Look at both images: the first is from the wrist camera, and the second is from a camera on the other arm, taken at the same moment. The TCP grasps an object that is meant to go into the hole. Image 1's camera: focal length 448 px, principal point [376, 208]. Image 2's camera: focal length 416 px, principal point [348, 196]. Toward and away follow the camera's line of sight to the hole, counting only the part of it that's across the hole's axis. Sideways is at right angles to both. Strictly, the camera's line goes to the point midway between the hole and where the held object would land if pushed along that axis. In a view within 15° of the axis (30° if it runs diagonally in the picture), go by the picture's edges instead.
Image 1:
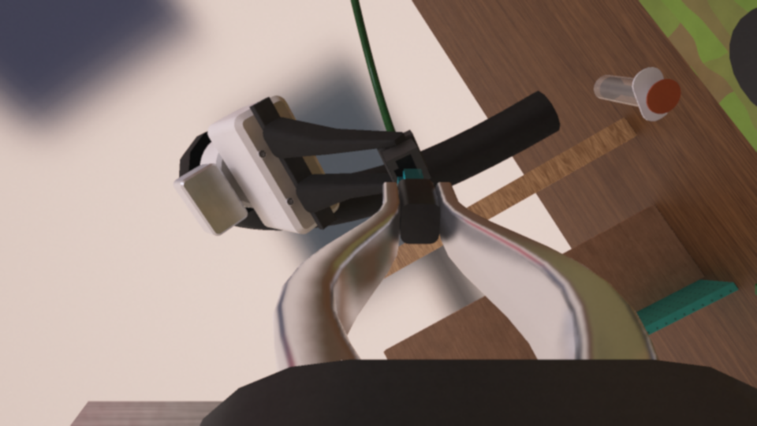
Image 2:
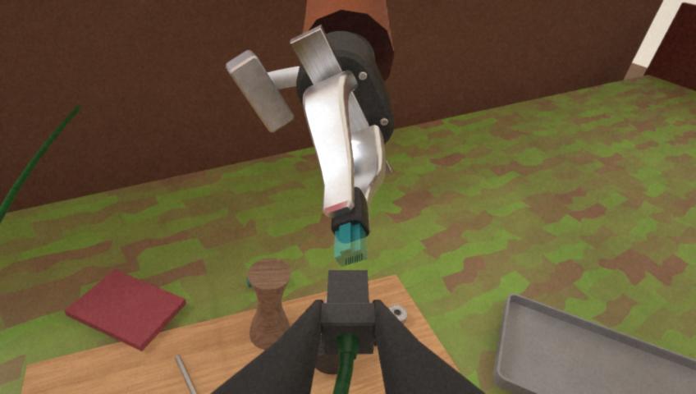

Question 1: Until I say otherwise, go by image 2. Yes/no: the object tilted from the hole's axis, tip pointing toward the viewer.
No

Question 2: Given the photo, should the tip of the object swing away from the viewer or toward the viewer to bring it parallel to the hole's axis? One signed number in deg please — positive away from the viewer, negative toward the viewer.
-5

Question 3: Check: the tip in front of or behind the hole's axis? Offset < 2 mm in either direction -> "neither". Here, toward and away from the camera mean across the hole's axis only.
neither

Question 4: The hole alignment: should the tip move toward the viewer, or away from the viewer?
Away

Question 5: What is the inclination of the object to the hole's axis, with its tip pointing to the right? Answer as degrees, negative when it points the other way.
0

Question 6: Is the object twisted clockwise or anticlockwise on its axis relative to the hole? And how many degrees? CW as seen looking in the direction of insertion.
25 degrees clockwise

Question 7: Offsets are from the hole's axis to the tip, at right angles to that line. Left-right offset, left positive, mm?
-1 mm

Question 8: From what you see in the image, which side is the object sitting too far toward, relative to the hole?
The right
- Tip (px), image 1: [411, 182]
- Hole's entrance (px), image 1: [408, 170]
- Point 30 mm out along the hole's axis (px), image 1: [421, 195]
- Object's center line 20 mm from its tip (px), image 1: [415, 203]
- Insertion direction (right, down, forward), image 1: [-0.08, -0.37, 0.93]
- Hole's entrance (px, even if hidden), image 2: [347, 283]
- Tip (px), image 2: [350, 258]
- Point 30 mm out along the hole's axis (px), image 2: [347, 231]
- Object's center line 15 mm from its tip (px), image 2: [350, 232]
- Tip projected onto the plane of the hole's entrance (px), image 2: [350, 281]
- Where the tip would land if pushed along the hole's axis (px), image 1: [407, 173]

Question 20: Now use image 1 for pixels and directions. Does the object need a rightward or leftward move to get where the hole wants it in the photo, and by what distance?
Rightward, 1 mm
